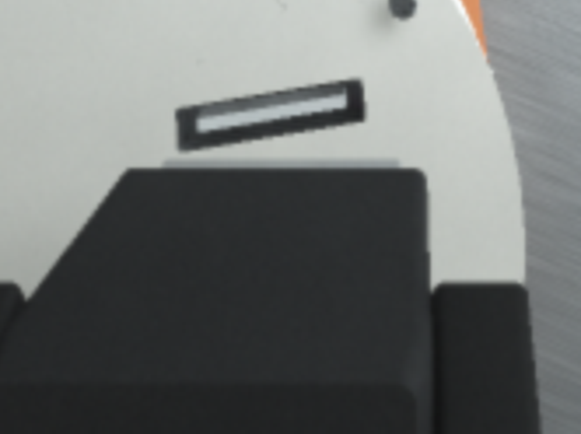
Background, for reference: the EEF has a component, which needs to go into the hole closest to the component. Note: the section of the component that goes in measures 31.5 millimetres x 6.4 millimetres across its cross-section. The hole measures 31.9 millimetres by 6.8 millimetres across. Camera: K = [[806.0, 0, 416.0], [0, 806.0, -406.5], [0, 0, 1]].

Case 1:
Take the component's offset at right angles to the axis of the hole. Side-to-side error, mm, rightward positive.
5 mm
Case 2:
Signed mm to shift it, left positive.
5 mm
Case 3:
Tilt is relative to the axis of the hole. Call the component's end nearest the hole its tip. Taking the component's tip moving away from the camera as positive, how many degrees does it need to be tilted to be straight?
2.4°
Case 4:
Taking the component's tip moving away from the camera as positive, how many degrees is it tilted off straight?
-2.4°
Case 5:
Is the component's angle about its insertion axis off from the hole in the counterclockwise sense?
No.
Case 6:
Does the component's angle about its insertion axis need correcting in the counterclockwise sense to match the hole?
Yes.
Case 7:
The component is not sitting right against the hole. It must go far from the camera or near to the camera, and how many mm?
Far from the camera, by 3 mm.
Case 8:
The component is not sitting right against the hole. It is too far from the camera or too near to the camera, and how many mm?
Too near to the camera, by 3 mm.
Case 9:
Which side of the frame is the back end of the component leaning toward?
Left
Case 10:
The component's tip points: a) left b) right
b
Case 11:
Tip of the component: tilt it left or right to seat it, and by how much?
Left by 2.0°
